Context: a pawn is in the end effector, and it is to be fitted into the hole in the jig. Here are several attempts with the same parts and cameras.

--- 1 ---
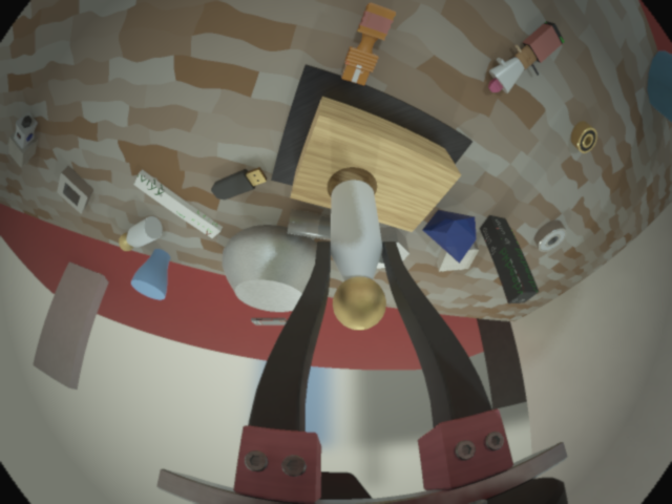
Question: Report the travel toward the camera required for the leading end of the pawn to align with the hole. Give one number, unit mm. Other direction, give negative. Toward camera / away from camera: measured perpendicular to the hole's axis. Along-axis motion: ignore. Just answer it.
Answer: 0.0
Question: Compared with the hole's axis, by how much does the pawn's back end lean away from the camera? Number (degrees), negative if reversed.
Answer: 0
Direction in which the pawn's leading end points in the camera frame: [0.00, -0.80, 0.60]
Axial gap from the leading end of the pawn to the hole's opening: 8.4 mm

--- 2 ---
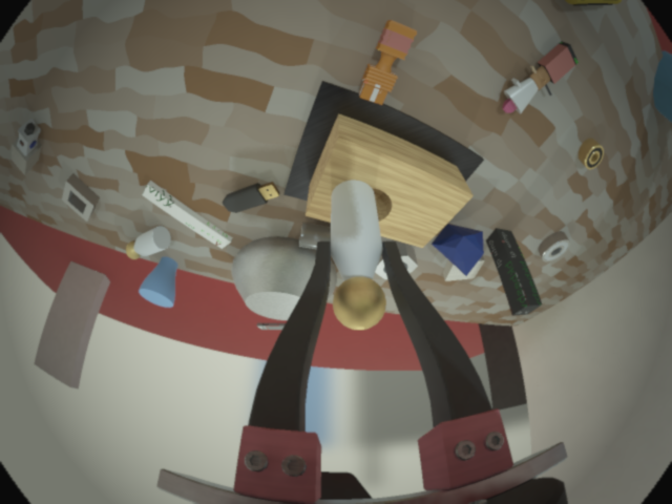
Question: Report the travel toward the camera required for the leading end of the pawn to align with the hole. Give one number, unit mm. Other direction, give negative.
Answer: -10.7
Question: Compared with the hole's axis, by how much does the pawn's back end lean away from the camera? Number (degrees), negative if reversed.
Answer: 0
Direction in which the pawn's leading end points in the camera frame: [0.00, -0.80, 0.60]
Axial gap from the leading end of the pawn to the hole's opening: 1.1 mm

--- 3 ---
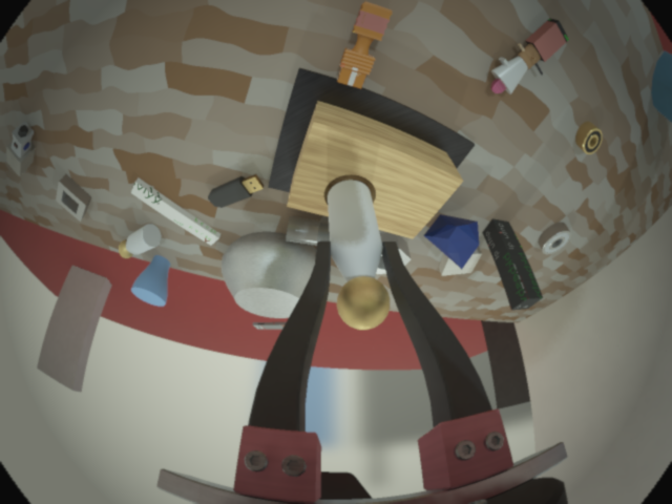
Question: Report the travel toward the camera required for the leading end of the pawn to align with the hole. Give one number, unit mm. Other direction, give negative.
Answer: -0.3
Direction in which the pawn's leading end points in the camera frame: [-0.06, -0.80, 0.60]
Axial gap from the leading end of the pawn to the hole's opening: 1.3 mm

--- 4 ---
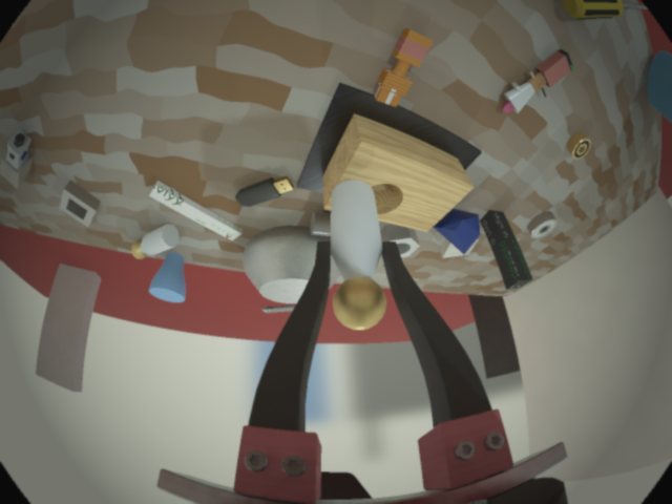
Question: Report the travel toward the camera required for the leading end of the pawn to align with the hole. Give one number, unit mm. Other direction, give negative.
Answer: -21.7
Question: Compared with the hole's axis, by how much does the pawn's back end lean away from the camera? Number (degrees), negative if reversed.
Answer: -7
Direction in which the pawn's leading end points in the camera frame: [0.00, -0.80, 0.60]
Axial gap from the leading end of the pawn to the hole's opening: 12.1 mm
